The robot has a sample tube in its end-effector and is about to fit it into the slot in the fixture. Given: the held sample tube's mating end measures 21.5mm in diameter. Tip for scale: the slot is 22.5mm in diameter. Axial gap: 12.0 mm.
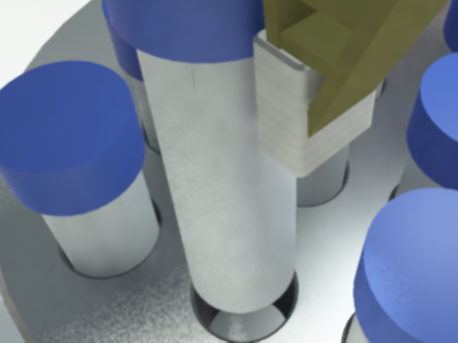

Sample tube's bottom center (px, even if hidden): (243, 264)
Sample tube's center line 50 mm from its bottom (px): (223, 86)
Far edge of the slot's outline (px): (241, 241)
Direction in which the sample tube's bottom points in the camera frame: [-0.01, 0.73, 0.69]
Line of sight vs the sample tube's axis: 30.0 degrees
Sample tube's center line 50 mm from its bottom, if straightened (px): (231, 111)
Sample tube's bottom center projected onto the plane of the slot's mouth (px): (244, 287)
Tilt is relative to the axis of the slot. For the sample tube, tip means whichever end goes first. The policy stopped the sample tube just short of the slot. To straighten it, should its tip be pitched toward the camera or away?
Its tip should be pitched away from the camera.
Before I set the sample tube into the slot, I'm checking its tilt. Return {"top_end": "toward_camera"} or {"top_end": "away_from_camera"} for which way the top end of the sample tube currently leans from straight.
{"top_end": "away_from_camera"}
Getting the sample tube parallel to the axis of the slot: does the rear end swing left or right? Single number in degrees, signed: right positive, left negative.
1.0
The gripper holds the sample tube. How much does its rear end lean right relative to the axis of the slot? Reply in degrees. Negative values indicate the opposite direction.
-1.0
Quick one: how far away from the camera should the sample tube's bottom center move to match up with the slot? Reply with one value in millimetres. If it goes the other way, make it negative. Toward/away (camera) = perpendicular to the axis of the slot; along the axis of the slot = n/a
0.0
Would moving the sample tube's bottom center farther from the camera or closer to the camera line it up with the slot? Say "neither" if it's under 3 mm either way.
neither
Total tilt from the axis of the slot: 5.8 degrees
